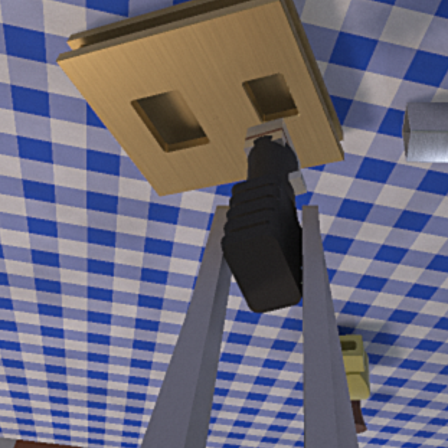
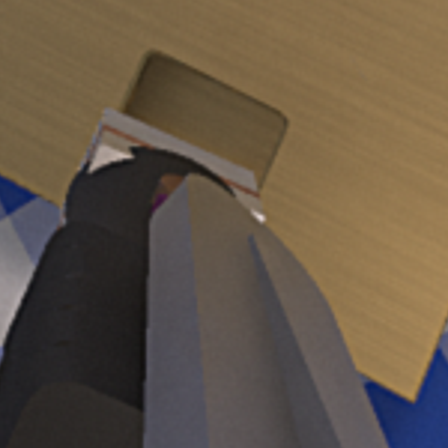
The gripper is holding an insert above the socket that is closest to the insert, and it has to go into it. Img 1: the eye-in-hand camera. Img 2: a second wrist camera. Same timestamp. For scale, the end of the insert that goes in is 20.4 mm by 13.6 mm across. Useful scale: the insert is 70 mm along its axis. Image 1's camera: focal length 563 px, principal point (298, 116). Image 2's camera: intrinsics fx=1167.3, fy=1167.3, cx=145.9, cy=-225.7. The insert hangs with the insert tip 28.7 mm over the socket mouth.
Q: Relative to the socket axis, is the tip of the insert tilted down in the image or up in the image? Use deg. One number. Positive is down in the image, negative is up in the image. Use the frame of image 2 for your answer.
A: -12

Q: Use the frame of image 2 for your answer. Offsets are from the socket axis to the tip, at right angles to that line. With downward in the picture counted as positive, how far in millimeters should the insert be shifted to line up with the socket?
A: -4.1 mm

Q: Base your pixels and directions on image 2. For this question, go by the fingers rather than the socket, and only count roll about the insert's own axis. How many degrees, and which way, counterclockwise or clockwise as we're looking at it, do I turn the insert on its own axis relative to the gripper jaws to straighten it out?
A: 18 degrees clockwise

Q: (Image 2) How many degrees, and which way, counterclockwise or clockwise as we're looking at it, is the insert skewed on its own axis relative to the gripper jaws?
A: 18 degrees counterclockwise
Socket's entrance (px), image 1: (271, 99)
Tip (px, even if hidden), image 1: (274, 145)
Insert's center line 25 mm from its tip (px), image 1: (271, 181)
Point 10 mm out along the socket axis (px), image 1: (270, 116)
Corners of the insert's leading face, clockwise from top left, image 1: (249, 127), (282, 117), (299, 161), (266, 170)
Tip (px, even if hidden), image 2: (157, 186)
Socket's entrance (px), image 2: (194, 135)
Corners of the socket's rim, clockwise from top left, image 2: (149, 50), (286, 119), (241, 223), (103, 150)
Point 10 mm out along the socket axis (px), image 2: (183, 140)
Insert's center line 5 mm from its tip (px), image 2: (158, 200)
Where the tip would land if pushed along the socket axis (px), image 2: (193, 163)
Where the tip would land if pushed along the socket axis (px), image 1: (279, 94)
